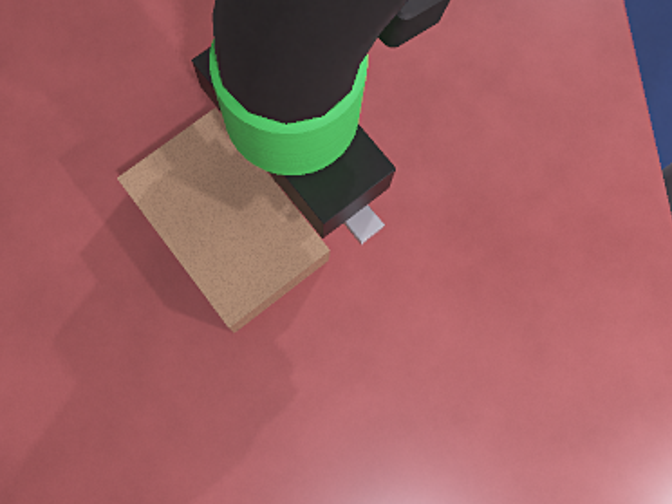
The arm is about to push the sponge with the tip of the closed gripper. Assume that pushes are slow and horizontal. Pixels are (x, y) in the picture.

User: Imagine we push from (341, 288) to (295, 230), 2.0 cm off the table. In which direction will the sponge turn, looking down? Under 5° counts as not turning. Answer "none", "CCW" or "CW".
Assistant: CCW
